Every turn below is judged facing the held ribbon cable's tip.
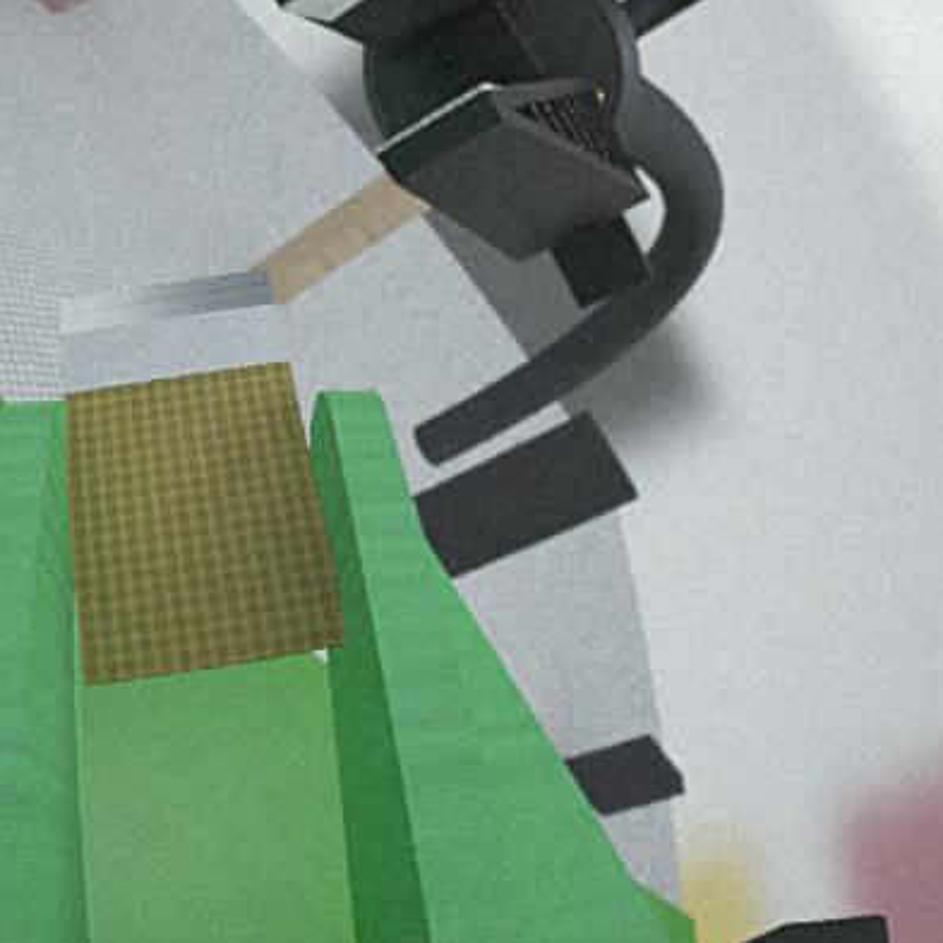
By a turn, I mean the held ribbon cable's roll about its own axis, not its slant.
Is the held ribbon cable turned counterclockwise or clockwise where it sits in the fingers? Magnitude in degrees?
Clockwise, 4°
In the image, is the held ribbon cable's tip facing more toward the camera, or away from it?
Away
